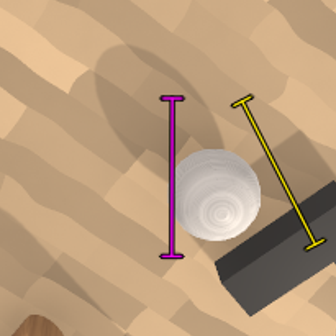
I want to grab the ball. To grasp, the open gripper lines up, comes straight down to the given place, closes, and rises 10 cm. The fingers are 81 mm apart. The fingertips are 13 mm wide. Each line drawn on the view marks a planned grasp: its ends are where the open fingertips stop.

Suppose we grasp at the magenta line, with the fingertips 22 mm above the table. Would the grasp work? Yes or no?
No
